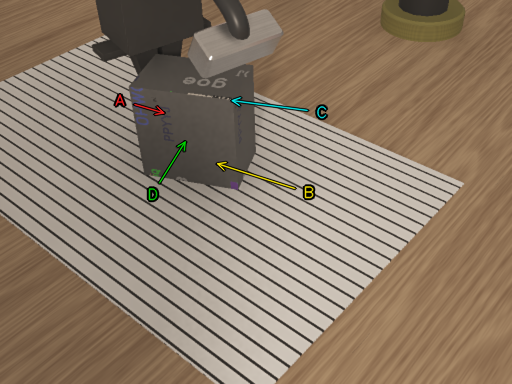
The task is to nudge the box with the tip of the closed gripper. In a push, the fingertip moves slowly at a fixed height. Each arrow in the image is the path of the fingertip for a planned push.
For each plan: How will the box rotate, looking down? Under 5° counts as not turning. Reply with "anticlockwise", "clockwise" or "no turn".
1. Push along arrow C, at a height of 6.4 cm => no turn
